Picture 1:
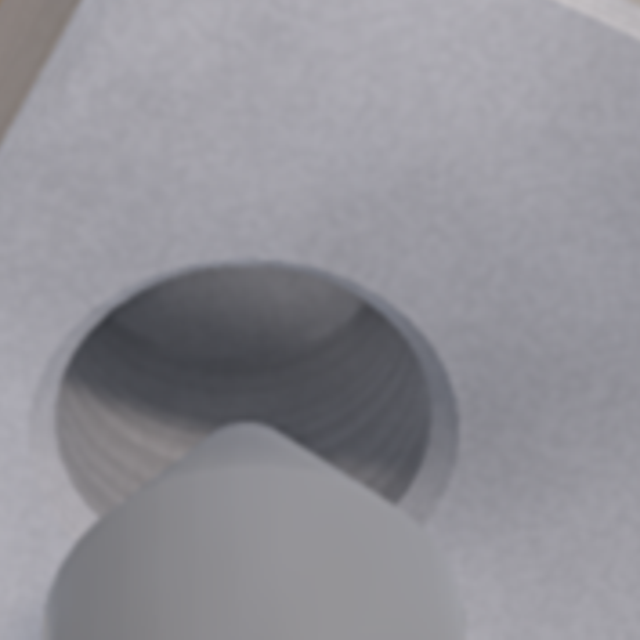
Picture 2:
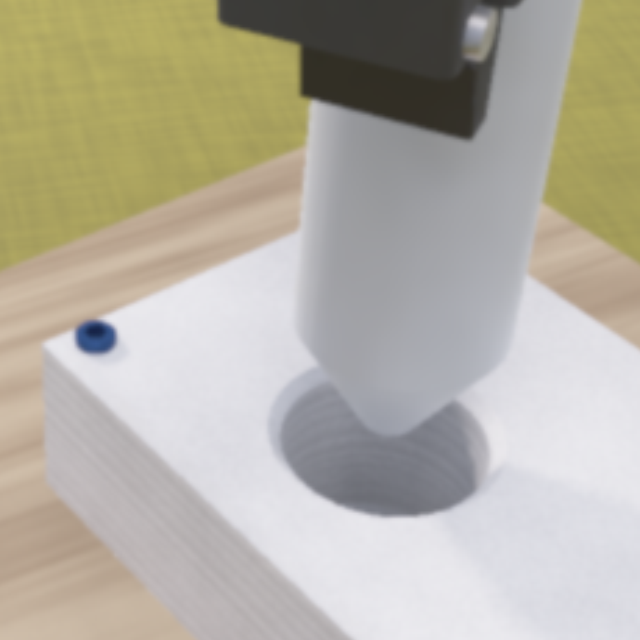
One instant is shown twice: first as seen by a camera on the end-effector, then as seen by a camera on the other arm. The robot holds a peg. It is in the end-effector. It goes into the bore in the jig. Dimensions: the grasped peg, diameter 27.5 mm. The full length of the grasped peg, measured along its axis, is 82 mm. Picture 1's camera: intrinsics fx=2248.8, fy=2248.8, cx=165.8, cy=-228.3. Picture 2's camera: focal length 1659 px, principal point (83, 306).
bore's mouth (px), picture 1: (243, 438)
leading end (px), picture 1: (245, 462)
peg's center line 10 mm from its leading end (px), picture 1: (250, 562)
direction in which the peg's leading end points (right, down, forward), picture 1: [0.00, -0.39, 0.92]
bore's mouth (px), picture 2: (386, 432)
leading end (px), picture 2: (387, 417)
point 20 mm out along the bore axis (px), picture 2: (403, 315)
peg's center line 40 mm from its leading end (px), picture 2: (424, 162)
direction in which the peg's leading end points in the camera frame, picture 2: [0.01, 0.78, 0.62]
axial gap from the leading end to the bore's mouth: 3 mm
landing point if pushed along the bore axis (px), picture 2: (385, 432)
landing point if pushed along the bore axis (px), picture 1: (244, 438)
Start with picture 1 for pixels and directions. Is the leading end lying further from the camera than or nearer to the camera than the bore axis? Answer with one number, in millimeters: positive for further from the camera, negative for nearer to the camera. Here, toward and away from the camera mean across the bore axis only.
0
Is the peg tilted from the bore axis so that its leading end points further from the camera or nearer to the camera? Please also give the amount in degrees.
0°
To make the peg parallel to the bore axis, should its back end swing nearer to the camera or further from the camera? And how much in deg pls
0°
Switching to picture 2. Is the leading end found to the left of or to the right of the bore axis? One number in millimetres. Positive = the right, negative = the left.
0
